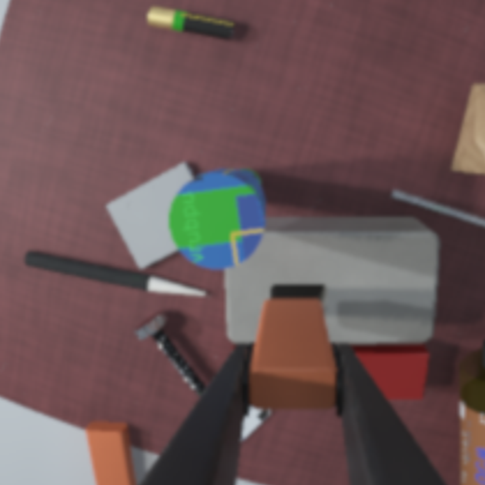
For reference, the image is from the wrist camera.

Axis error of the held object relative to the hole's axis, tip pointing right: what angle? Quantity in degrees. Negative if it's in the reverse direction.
0
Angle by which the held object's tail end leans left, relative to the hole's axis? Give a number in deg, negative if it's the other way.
0
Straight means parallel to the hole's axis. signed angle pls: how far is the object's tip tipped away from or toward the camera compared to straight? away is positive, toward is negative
+4°
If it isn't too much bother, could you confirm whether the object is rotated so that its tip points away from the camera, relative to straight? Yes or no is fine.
Yes
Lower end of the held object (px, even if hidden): (292, 313)
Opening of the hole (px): (299, 299)
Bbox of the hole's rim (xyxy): [269, 283, 328, 314]
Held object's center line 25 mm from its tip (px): (292, 330)
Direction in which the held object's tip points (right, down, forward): [0.00, -0.14, 0.99]
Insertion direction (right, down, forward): [0.00, -0.21, 0.98]
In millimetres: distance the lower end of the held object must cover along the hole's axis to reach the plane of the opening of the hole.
Hard to tell at this size: roughly 3 to 30 mm. A closer look would settle it.
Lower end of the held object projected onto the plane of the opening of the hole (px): (292, 296)
